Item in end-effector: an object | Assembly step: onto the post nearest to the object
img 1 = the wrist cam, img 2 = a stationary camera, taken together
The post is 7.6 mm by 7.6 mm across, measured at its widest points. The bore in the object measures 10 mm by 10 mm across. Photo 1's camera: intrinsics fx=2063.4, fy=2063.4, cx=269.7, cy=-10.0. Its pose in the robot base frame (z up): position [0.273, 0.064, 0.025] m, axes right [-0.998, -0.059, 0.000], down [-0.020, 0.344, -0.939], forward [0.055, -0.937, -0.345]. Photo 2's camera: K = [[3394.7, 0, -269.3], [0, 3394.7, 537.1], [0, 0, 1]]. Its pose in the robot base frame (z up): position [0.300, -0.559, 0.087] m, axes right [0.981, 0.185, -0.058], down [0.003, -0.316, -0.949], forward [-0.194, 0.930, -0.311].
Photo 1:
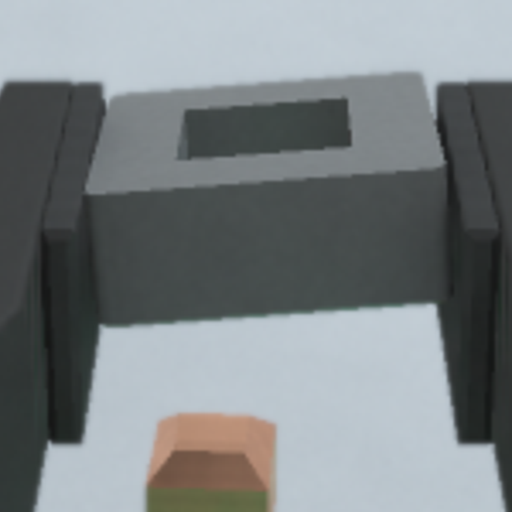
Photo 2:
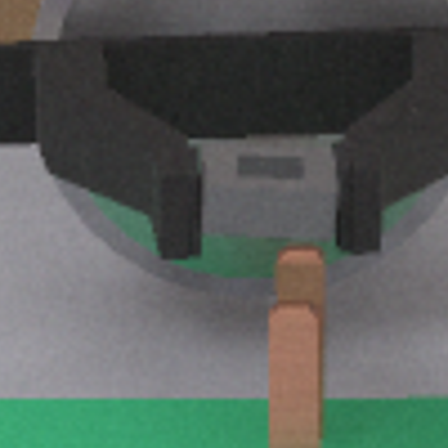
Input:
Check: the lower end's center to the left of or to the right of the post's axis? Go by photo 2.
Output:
Left

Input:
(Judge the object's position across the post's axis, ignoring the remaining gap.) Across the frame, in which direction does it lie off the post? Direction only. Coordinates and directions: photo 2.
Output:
left

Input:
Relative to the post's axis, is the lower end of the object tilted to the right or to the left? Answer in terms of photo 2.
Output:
Left

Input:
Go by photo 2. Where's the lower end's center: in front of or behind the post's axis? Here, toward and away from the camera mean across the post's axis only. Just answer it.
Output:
Behind

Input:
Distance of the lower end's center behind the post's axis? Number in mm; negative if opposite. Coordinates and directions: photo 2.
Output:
+1.7

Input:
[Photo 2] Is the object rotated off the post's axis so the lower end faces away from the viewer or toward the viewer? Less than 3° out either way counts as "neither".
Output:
Away

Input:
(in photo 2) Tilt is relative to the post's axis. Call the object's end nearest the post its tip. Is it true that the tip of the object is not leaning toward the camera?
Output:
Yes
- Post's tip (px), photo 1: (211, 432)
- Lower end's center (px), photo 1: (275, 254)
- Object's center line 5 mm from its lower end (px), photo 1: (268, 175)
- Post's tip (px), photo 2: (293, 304)
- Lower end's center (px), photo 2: (266, 216)
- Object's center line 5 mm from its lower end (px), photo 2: (268, 185)
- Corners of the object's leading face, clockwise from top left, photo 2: (200, 191), (330, 197), (334, 242), (200, 235)
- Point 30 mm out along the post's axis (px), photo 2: (292, 110)
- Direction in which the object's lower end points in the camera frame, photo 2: [-0.01, 0.90, 0.43]
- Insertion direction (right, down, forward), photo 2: [0.06, 0.95, 0.31]
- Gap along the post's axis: 13.4 mm
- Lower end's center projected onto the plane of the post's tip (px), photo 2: (267, 301)
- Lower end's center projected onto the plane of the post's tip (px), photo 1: (275, 447)

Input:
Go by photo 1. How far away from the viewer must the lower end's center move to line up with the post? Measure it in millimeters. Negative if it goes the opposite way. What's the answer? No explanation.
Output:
+1.9

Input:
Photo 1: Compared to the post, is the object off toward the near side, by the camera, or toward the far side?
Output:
Toward the near side, 1.9 mm.

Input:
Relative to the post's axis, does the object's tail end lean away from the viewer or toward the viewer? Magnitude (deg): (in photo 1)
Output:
7° away

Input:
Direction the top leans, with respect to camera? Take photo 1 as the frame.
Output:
Away from the camera.
